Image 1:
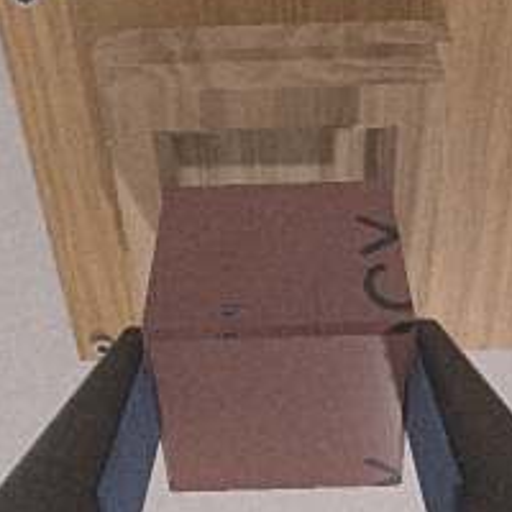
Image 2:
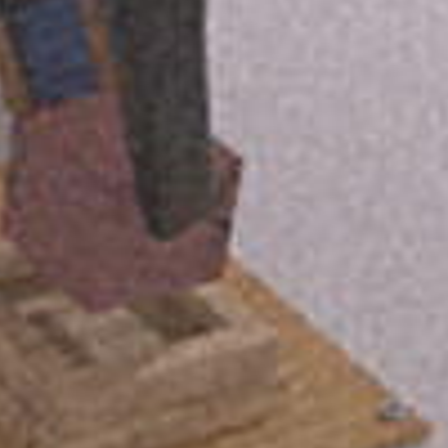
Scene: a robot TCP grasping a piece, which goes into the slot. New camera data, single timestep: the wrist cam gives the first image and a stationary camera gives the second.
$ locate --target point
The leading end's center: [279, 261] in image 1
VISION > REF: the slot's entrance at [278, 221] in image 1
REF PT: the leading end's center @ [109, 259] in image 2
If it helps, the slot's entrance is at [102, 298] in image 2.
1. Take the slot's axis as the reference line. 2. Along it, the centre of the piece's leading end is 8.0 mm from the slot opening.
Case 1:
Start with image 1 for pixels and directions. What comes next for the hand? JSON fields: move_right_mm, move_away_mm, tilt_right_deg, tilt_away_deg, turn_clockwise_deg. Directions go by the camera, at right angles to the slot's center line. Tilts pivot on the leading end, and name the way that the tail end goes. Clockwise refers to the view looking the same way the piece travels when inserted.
{"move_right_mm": 0.0, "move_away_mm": -0.2, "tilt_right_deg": 0, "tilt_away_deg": 0, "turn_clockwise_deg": 0}

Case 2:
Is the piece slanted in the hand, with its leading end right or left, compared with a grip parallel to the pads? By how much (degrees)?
0°

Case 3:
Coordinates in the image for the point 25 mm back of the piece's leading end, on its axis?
[282, 418]

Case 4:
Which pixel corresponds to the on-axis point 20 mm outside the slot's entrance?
[280, 327]

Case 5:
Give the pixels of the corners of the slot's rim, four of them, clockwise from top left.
[168, 142], [382, 136], [375, 290], [188, 295]

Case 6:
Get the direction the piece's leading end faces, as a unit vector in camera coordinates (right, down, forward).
[-0.01, -0.56, 0.83]

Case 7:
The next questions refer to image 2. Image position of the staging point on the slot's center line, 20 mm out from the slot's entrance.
[117, 200]

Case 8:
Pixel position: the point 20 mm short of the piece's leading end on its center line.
[124, 159]

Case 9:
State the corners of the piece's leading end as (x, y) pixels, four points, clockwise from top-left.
[4, 237], [128, 206], [215, 281], [89, 316]

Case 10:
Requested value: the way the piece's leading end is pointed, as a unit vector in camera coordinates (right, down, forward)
[-0.10, 0.86, 0.50]

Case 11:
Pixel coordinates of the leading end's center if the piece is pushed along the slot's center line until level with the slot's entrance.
[103, 297]

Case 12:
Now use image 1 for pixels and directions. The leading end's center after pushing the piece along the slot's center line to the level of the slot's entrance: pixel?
[279, 222]
